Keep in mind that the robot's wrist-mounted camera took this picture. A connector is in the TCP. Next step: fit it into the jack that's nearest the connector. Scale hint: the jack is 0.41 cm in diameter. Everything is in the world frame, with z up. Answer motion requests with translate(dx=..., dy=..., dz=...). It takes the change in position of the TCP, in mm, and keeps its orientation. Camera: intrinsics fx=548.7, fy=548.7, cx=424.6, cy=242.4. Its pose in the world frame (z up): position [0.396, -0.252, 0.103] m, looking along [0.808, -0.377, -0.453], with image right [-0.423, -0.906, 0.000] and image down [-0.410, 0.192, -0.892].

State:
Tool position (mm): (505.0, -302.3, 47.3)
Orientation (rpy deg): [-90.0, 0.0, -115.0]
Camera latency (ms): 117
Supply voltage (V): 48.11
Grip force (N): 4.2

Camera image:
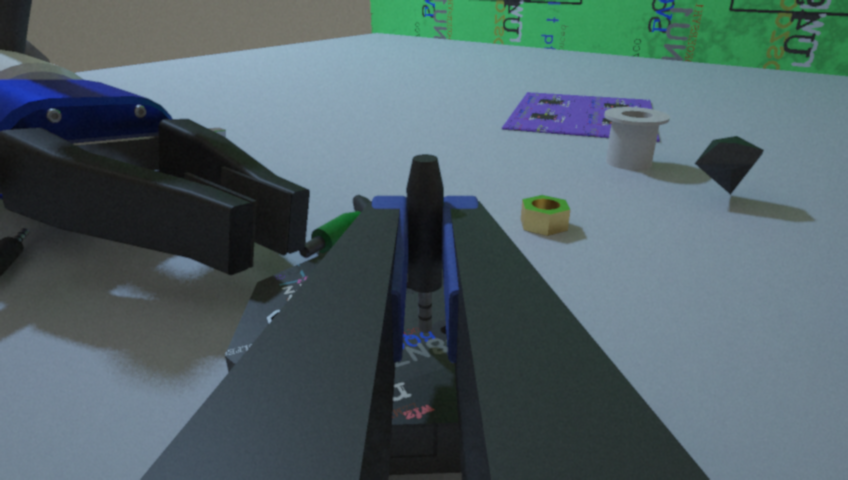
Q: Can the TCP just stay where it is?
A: translate(dx=0.0, dy=0.0, dz=0.0)
